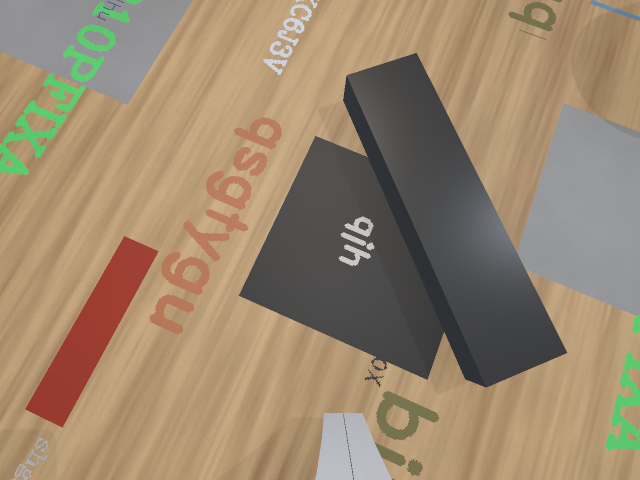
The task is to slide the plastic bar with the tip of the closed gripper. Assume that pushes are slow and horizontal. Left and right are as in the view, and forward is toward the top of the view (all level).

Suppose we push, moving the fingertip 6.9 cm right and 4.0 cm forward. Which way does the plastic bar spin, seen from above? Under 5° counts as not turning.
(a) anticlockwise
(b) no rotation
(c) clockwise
a

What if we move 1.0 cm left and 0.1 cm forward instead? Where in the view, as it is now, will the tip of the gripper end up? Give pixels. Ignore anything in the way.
(311, 425)

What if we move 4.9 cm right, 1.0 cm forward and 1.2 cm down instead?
(471, 389)
